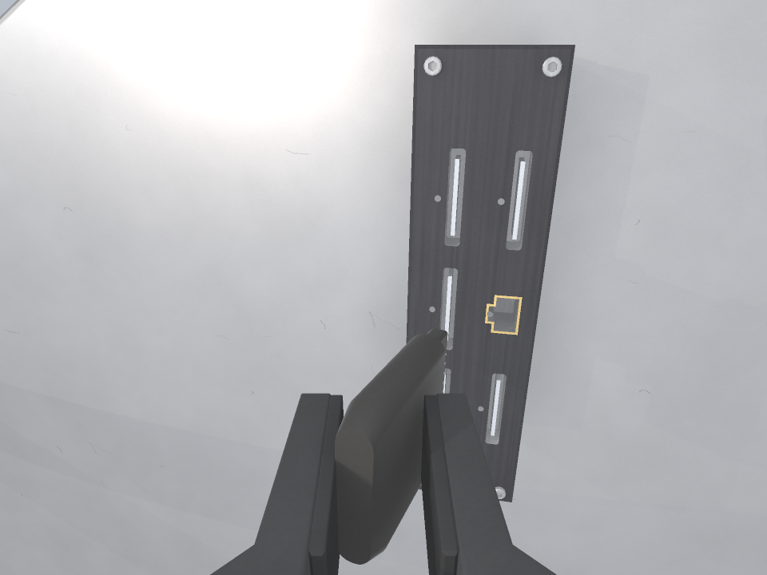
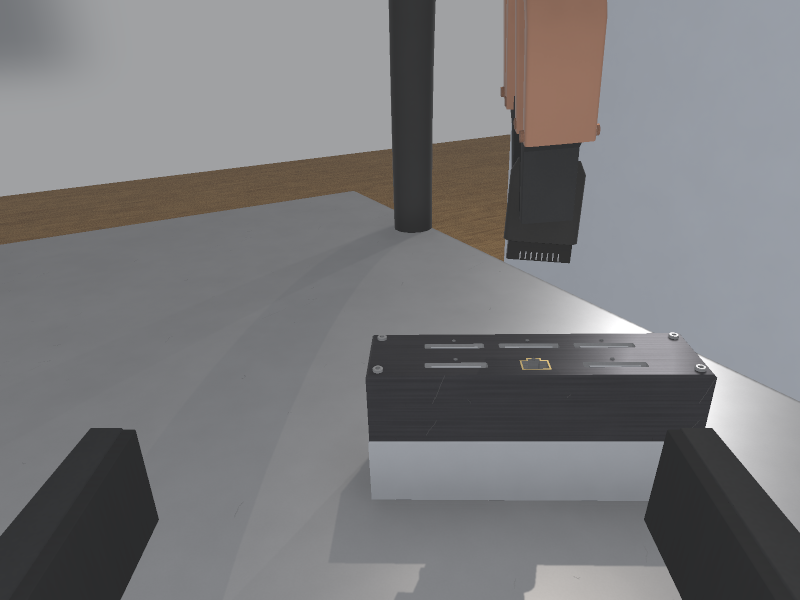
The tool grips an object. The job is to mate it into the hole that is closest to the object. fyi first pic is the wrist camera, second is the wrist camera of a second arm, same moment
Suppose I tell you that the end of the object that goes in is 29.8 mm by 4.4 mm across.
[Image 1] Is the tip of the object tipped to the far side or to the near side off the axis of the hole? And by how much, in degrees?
Far side, 4 degrees

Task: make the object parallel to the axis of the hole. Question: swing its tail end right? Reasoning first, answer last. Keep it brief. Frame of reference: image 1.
Tip at (435, 383)
30 mm back along its center line: (389, 447)
If it were straight, that would be at (422, 465)
The difference has a component of 35.0 px left
At about 4.97 px/mm, that's 35.0 / 4.97 = 7.0 mm
Its tail end leans asin(7.0 / 30) = 13° that way, so its tip points right
=> Yes

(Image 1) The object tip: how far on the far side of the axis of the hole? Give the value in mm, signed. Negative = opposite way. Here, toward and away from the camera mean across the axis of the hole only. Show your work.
Image 1: tip at (435, 383), hole at (447, 310)
Image 2: tip at (537, 260), hole at (528, 345)
Let g be the gap along the axis, d the offset away from image 1's camera, and s the offset to the right in image 1
s ≈ -0.1 mm
In image 1 it looks 18.8 mm out along the axis: 0.43 g + 0.9 d = 18.8
In image 2 it looks 40.4 mm out along the axis: 0.88 g - 0.05 d - 0.47 s = 40.4
Solving: g = 45.8 mm, d = -1.0 mm
=> -1.0

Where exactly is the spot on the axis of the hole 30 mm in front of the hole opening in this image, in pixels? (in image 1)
(440, 355)

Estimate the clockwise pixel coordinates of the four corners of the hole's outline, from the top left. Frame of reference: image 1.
(443, 267), (457, 268), (452, 350), (438, 349)

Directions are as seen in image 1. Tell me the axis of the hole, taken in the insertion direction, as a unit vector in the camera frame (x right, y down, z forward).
[0.18, -0.38, 0.91]

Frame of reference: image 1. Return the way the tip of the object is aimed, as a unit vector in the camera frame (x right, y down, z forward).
[0.40, -0.28, 0.87]

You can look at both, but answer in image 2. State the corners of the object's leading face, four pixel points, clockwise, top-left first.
(505, 257), (568, 262), (570, 263), (506, 258)

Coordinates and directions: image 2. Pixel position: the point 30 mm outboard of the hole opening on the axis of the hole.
(533, 291)

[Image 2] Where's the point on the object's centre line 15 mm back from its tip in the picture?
(541, 228)

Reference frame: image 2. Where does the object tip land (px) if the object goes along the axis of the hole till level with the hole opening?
(530, 345)

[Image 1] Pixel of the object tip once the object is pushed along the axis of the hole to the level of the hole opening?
(448, 307)
